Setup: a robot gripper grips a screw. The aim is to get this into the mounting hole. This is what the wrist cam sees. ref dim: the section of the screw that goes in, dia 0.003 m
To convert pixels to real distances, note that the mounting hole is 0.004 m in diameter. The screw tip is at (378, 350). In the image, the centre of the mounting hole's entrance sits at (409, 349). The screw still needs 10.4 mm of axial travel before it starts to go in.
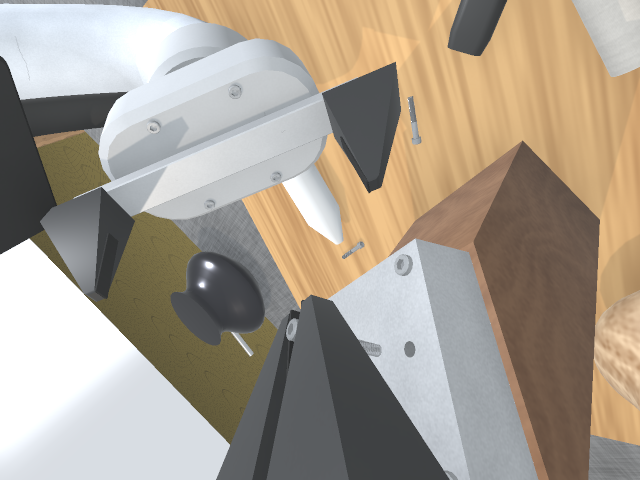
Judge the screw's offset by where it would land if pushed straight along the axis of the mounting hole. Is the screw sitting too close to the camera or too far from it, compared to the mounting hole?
Too close

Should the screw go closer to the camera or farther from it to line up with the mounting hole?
Farther

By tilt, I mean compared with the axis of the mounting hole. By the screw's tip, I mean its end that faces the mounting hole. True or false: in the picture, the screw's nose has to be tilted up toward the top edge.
True

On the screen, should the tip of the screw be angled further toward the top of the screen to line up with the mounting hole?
Yes

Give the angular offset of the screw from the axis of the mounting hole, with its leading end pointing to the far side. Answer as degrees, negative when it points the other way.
0

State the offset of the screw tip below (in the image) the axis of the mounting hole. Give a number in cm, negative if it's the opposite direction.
0.10

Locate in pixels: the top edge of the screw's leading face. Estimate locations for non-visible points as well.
(378, 344)

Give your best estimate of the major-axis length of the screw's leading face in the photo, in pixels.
13 px

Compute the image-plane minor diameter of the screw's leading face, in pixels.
8 px

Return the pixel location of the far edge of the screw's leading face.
(374, 350)

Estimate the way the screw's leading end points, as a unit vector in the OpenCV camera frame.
[0.87, 0.31, 0.39]

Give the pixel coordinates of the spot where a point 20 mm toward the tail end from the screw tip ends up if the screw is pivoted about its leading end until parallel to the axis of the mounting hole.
(302, 345)

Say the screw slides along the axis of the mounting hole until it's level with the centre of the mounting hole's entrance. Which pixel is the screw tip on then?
(411, 353)

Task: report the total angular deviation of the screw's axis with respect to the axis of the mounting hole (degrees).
8°
